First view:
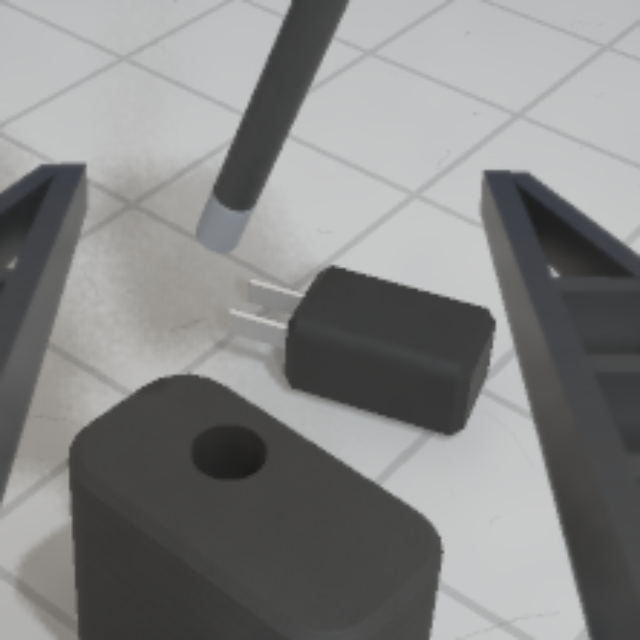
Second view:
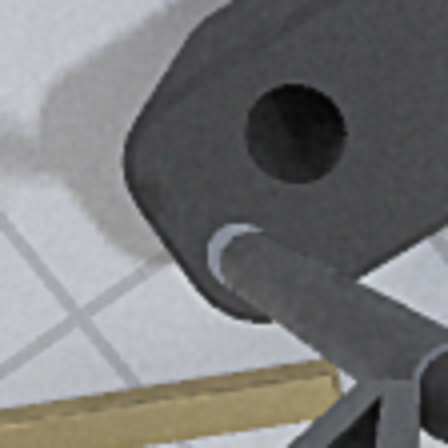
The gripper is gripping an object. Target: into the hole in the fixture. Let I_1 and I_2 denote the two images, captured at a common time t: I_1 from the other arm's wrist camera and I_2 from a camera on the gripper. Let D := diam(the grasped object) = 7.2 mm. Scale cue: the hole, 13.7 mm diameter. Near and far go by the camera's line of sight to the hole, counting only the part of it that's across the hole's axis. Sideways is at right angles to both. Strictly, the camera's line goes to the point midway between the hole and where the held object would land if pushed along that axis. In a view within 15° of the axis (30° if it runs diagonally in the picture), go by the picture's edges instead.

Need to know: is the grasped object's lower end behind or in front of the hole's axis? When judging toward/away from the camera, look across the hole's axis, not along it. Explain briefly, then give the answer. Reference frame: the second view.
The second view: leading end at (237, 254), hole at (295, 134)
The first view: leading end at (215, 239), hole at (228, 451)
Let g be the gap along the axis, d the offset away from the second view's camera, and s the offset to the right in the second view
s ≈ -1.9 mm
In the second view it looks 15.0 mm out along the axis: 0.26 g + 0.97 d + 0.01 s = 15.0
In the first view it looks 33.4 mm out along the axis: 0.7 g + 0.05 d - 0.71 s = 33.4
Solving: g = 45.6 mm, d = 3.3 mm
So: Behind
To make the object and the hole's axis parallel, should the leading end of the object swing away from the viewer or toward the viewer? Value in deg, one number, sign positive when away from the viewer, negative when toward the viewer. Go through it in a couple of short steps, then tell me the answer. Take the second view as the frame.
Leading end at (237, 254)
50 mm back along its center line: (322, 307)
If it were straight, that would be at (178, 420)
The difference has a component of 142.7 px toward the viewer
At about 10.23 px/mm, that's 142.7 / 10.23 = 13.9 mm
Its tail end leans asin(13.9 / 50) = 16° that way, so its leading end points away from the viewer
So: -16
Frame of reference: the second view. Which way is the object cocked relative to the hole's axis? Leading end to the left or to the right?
Left
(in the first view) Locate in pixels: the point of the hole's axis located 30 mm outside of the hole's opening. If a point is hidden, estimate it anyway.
(232, 322)
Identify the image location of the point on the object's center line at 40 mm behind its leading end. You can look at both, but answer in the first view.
(293, 62)
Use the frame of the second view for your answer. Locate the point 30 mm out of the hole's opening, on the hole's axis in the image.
(275, 196)
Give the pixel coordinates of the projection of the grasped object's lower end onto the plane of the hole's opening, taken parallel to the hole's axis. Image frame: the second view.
(274, 152)
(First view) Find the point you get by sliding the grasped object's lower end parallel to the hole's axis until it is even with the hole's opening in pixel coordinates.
(211, 442)
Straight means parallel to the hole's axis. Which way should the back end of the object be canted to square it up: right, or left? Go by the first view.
It should be canted left.
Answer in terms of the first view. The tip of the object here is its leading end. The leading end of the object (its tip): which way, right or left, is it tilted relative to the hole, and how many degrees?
Left, 15°
